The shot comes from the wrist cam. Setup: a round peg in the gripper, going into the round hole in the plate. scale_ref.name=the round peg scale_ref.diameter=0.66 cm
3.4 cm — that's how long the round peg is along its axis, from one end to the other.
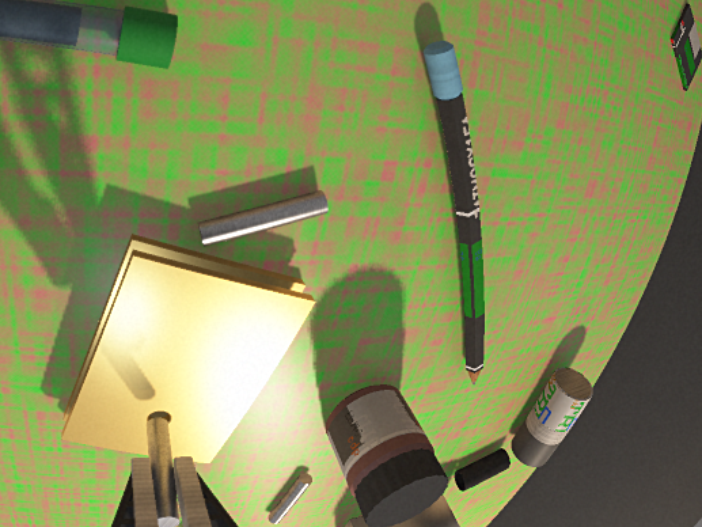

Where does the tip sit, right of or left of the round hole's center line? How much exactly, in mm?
1 mm left
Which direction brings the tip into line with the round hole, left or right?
Right
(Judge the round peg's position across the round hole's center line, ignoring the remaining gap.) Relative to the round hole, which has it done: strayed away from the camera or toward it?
toward
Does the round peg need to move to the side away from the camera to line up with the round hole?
Yes
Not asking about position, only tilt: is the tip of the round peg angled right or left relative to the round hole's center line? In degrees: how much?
0 degrees
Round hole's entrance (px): [159, 418]
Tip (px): [157, 424]
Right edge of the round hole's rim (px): [170, 417]
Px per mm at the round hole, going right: 3.2
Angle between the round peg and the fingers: 19 degrees
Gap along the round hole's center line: 7 mm
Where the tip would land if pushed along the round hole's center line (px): [155, 408]
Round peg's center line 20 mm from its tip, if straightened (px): [162, 478]
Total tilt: 0 degrees
